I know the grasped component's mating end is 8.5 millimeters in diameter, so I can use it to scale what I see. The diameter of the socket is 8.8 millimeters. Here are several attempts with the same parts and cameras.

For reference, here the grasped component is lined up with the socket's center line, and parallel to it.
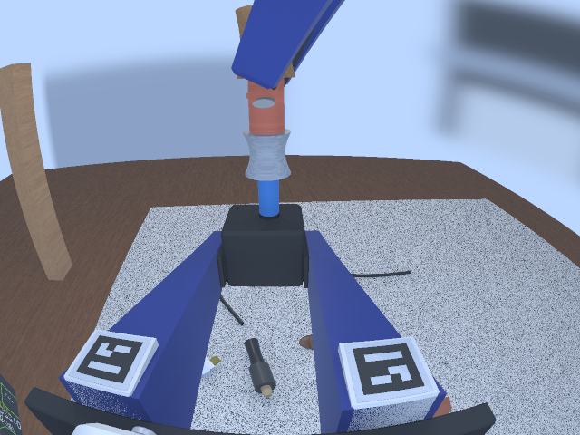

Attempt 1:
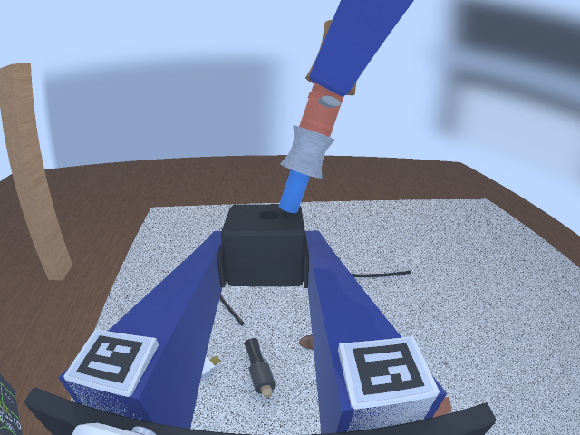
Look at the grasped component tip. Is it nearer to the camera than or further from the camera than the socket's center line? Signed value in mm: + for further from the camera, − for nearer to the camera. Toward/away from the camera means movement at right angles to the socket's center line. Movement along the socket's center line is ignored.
1.5
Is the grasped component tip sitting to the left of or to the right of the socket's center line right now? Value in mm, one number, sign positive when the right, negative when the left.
7.9
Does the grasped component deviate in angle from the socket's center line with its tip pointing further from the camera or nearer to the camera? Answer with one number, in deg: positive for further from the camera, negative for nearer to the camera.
-10.5
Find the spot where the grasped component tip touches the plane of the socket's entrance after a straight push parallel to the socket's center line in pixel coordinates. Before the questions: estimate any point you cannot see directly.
(287, 212)

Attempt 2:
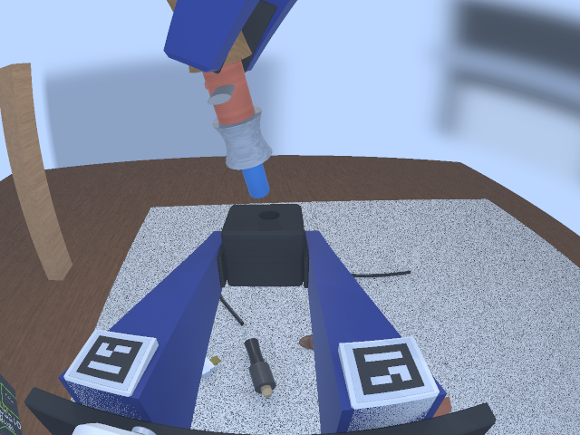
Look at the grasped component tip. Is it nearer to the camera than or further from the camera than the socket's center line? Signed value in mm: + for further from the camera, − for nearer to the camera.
1.1
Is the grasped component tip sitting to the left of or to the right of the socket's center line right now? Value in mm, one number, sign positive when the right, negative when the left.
-3.6
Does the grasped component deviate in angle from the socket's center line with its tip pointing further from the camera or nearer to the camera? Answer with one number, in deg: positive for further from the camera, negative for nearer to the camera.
13.3
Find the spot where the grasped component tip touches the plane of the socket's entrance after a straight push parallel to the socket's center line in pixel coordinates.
(260, 213)

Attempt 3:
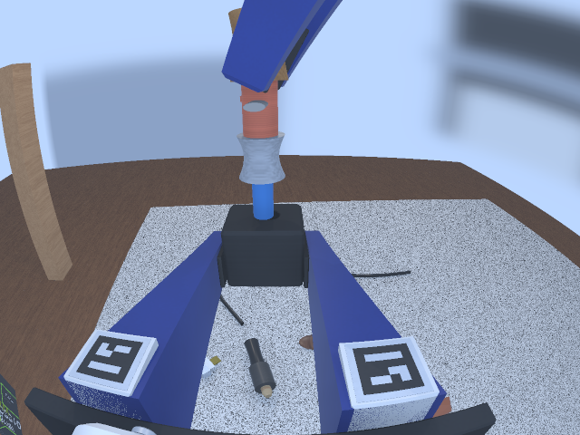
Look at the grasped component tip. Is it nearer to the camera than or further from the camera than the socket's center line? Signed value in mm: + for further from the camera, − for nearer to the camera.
-0.8
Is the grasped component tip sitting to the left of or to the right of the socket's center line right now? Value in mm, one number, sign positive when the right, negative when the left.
-2.4
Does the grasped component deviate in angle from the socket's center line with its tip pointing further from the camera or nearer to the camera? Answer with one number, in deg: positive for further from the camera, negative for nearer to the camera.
0.0
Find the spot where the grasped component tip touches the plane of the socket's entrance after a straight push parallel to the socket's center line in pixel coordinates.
(263, 215)

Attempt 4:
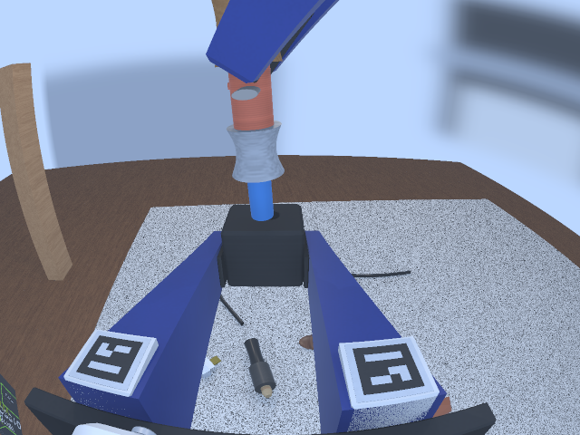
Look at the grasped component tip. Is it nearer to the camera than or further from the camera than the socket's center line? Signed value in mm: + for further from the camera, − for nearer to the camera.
-12.6
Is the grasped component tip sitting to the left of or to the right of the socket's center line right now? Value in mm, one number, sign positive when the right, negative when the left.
-2.7
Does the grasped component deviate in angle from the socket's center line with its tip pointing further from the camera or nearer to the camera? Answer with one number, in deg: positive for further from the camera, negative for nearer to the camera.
2.8
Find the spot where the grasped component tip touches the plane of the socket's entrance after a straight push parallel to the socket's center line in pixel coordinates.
(263, 229)

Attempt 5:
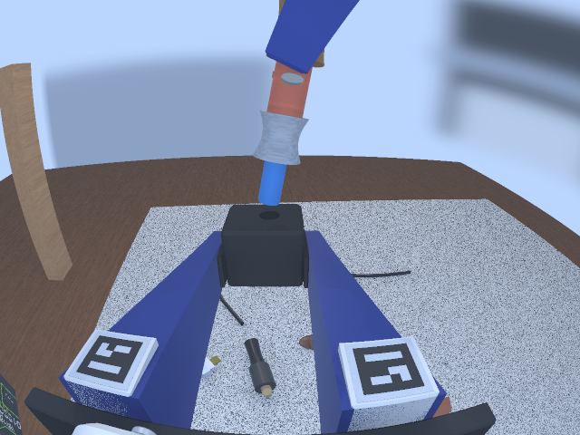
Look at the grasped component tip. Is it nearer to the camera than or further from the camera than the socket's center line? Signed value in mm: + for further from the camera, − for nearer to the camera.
-6.3
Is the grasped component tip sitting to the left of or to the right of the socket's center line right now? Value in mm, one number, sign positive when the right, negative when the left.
-0.1
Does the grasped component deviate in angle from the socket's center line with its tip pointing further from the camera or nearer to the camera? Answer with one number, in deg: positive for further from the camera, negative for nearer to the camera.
-5.4
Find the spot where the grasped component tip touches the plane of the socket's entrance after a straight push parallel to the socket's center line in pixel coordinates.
(269, 221)
